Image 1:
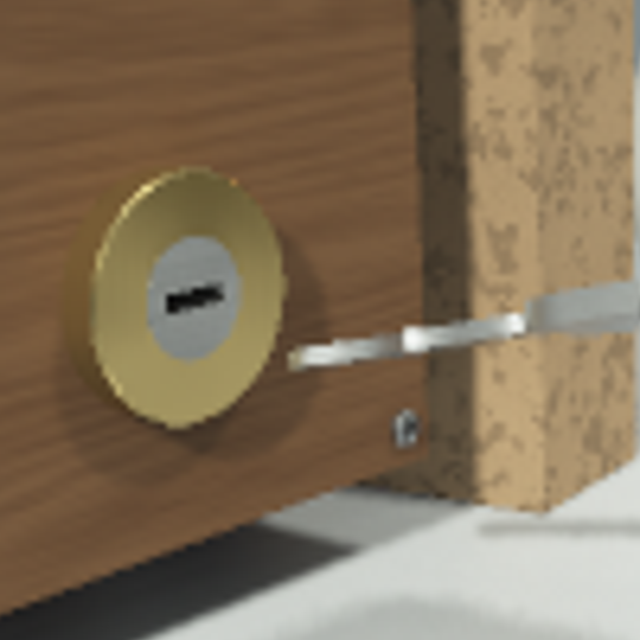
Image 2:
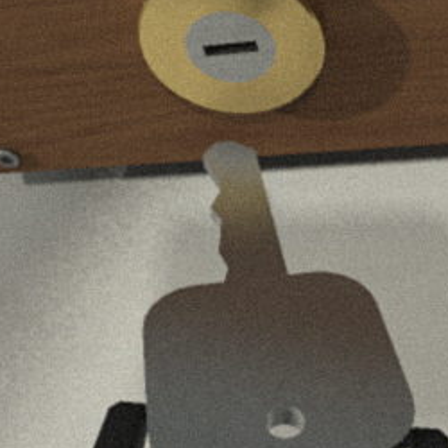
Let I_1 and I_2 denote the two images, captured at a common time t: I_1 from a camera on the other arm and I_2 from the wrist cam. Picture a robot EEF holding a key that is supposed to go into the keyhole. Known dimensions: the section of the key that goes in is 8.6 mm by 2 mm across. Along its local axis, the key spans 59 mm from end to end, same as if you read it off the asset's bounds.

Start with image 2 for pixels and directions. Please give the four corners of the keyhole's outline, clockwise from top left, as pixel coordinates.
[201, 45], [256, 40], [259, 51], [205, 56]

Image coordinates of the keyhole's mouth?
[230, 48]

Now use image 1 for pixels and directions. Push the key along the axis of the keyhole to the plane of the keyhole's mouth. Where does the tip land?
[195, 342]

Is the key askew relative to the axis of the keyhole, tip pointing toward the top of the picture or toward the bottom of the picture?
down

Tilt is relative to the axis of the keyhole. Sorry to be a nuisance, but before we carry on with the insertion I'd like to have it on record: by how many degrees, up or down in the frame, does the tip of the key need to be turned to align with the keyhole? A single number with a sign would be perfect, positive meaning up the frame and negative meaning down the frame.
+17°

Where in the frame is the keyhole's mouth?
[194, 298]

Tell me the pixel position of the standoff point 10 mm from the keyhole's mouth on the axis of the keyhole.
[253, 308]

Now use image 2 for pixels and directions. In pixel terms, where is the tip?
[223, 147]

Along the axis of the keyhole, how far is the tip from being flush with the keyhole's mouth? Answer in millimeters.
17 mm

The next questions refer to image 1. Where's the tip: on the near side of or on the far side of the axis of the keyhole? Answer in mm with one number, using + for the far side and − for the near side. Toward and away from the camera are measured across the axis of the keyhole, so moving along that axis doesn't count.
1

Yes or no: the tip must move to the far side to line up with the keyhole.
no

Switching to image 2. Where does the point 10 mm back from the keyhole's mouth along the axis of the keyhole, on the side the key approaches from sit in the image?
[222, 92]

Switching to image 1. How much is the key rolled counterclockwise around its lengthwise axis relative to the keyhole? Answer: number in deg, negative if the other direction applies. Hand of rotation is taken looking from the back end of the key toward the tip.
-12

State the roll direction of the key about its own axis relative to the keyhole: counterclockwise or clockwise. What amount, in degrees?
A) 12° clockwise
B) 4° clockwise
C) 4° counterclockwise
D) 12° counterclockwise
A

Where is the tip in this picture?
[295, 361]

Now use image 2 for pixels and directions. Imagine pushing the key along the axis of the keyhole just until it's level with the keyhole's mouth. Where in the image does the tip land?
[237, 72]

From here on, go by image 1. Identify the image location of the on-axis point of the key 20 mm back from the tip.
[455, 335]

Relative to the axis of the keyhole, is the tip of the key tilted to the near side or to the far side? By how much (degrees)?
13° to the near side

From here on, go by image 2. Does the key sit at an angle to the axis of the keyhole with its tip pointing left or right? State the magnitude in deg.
12° left
